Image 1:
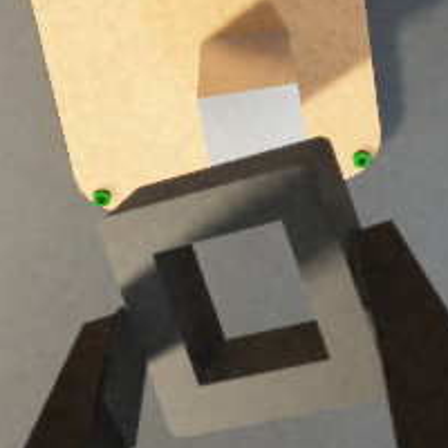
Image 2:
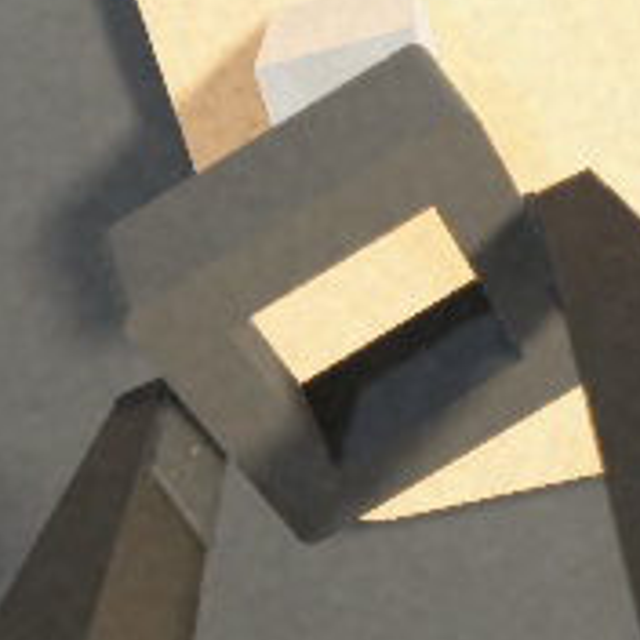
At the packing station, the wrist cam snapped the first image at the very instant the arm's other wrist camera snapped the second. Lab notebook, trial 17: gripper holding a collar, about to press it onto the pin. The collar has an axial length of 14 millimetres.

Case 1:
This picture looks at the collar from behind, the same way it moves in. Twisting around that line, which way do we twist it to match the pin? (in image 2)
Clockwise.

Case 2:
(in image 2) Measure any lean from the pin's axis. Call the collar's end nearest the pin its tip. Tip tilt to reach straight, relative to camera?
8° away from the camera.

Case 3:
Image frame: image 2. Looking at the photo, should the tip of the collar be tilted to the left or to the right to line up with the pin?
To the right.

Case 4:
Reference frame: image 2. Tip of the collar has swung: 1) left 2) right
1
